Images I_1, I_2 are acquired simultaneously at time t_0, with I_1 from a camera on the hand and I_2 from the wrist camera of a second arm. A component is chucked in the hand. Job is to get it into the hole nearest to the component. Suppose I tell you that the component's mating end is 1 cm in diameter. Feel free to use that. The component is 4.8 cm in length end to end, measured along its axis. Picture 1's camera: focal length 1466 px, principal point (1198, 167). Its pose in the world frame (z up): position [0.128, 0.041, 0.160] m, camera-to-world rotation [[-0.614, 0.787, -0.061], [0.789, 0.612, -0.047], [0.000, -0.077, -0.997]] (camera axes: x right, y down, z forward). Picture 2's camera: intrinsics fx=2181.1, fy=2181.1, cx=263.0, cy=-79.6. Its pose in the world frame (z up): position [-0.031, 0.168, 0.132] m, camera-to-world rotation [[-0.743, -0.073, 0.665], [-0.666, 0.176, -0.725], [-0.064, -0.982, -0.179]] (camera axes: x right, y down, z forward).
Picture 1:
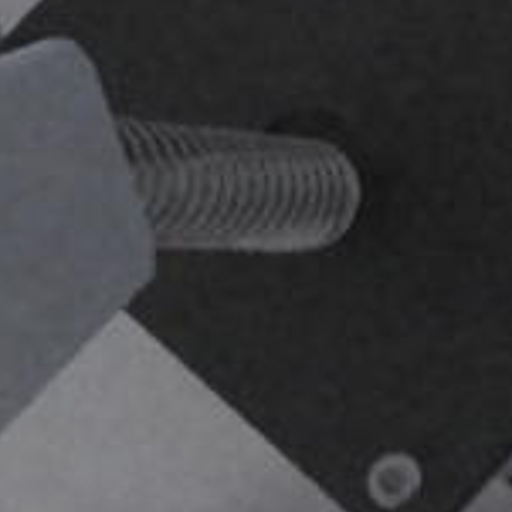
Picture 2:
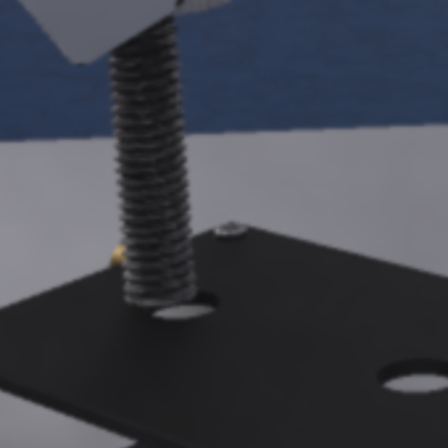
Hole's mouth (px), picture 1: (306, 165)
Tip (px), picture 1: (309, 195)
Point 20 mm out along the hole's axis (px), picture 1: (145, 144)
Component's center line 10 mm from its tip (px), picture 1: (225, 189)
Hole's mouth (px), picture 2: (183, 303)
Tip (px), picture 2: (161, 298)
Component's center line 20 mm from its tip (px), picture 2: (150, 151)
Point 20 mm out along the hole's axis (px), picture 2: (172, 160)
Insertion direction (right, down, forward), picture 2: [0.06, 0.98, 0.18]
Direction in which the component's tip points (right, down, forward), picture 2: [0.07, 0.99, 0.10]
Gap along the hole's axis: 0.0014 m
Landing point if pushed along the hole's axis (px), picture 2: (161, 307)
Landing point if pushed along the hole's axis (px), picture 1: (319, 196)
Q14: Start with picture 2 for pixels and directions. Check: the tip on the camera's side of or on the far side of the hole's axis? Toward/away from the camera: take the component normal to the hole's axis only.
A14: Camera's side
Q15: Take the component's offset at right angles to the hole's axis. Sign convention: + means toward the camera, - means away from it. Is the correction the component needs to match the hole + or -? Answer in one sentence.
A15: The correction is -.
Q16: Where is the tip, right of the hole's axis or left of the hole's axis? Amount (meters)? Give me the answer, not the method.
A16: 0.0029 m left
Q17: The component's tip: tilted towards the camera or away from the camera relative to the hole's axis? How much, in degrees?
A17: 4.4° towards
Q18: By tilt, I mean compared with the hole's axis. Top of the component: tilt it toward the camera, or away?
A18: Toward
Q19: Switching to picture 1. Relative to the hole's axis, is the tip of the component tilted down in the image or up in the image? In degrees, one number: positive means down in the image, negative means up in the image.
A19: -0.9
